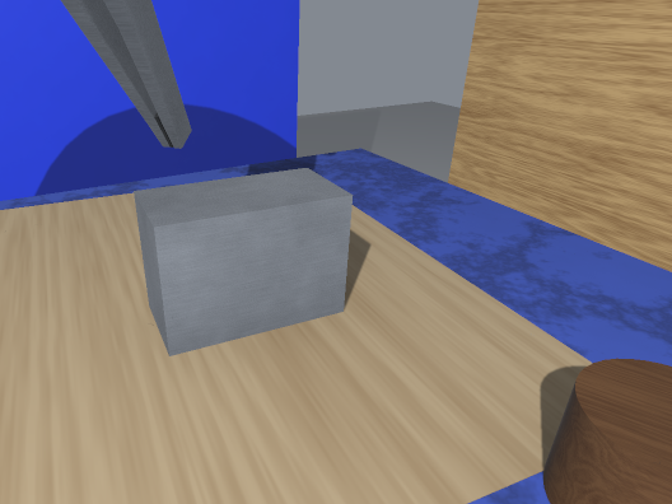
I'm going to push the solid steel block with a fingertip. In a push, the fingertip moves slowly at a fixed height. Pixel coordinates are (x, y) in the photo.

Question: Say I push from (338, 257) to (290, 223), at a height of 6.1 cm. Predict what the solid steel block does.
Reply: It slides, and turns counterclockwise by about 20° (seen from above).
